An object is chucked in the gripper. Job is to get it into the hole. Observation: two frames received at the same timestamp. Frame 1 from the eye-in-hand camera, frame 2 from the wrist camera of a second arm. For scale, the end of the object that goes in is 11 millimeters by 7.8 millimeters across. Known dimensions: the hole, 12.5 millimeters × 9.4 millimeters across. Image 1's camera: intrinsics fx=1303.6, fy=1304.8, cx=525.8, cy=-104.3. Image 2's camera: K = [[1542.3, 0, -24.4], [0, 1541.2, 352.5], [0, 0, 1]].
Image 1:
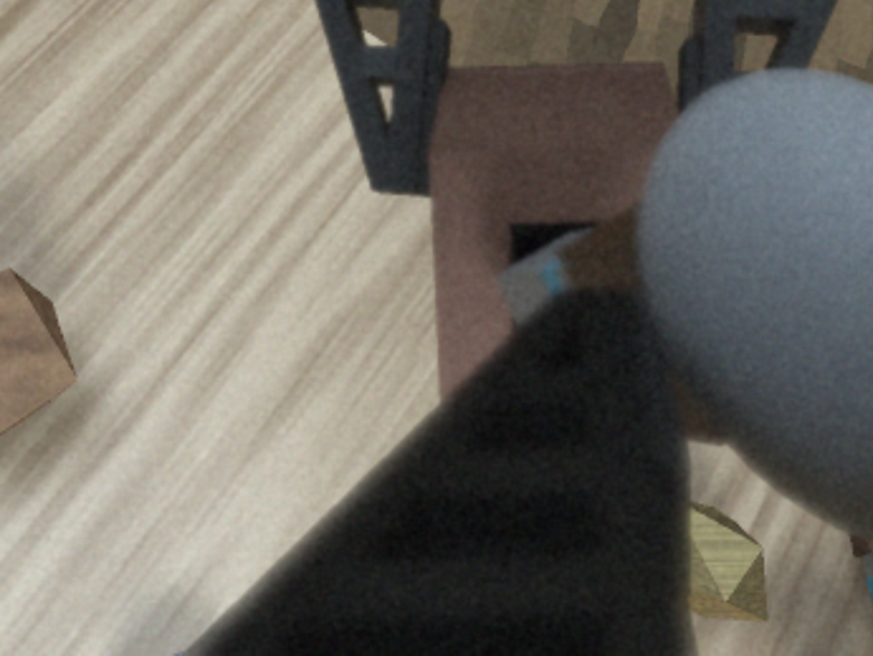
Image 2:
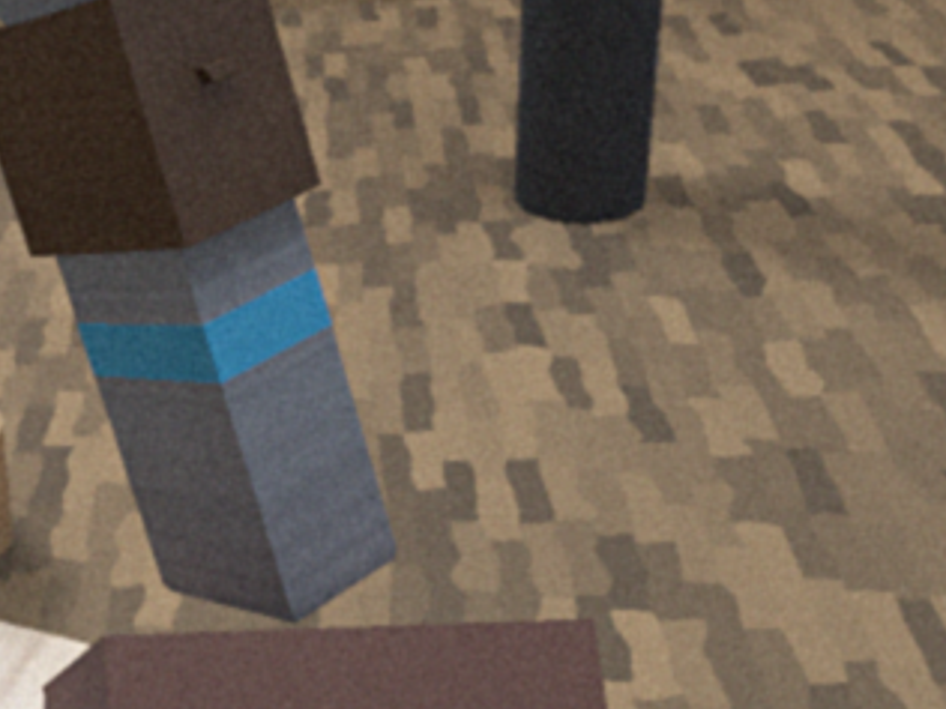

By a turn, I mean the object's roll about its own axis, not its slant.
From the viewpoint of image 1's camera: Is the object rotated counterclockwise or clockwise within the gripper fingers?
counterclockwise

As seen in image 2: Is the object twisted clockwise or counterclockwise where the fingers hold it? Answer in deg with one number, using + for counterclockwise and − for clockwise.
27

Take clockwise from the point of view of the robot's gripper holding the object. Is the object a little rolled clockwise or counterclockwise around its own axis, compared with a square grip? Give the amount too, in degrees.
27° counterclockwise

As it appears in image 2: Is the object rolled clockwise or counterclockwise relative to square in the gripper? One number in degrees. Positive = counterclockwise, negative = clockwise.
27
